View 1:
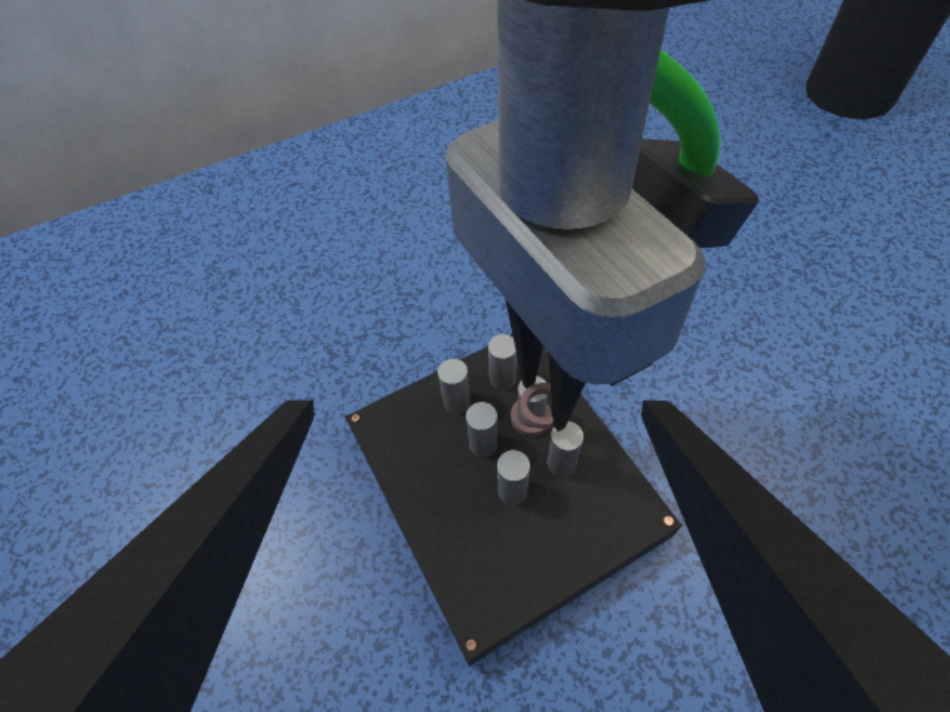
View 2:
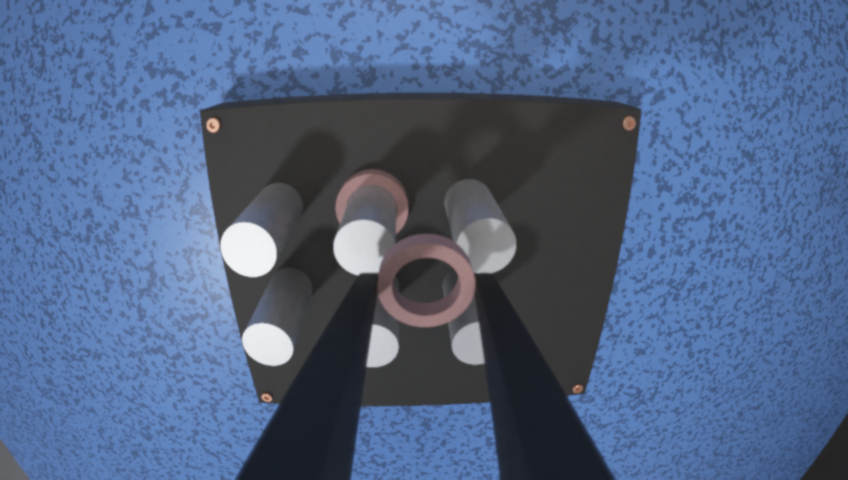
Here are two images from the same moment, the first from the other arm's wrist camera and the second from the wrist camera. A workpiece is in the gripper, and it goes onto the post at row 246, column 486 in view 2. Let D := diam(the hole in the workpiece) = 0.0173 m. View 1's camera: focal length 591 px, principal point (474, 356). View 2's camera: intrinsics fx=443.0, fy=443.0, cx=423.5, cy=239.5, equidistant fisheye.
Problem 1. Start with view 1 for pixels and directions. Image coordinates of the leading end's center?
(543, 408)

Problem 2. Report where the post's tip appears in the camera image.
(567, 435)

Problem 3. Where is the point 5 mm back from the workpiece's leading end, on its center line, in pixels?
(543, 403)

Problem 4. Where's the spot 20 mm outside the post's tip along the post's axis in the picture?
(570, 418)

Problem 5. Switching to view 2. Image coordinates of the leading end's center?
(425, 275)

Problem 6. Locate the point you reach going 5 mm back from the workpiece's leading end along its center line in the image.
(426, 285)

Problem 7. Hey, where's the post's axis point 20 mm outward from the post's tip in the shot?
(500, 283)

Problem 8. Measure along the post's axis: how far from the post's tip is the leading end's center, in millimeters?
7 mm

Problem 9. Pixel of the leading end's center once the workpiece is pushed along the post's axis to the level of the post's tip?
(424, 262)

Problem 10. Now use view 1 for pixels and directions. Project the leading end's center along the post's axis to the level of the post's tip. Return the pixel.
(542, 414)

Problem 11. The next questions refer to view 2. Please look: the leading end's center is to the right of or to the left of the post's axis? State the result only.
left

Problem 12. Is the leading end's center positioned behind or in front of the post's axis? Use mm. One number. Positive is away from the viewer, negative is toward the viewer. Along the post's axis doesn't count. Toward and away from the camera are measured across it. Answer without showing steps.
0

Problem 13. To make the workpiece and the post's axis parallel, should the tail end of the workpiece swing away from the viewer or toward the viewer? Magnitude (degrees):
toward, 2°

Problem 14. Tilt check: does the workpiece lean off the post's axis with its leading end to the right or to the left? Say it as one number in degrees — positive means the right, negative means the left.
1
